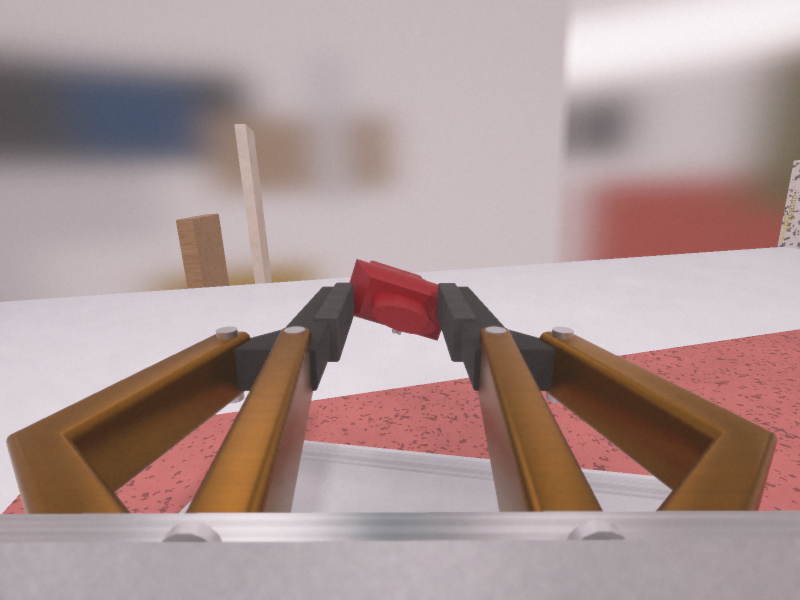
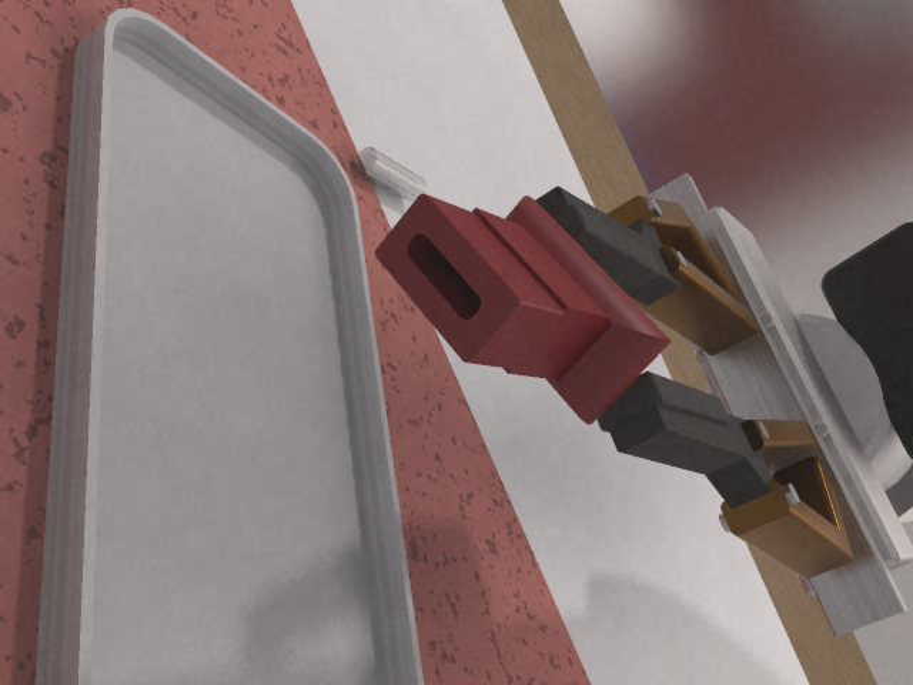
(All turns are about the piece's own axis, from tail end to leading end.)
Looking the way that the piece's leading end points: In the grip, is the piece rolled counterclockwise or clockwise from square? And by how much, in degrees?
Clockwise, 18 degrees

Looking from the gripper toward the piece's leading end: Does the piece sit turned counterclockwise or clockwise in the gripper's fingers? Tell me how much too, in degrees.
Clockwise, 18 degrees
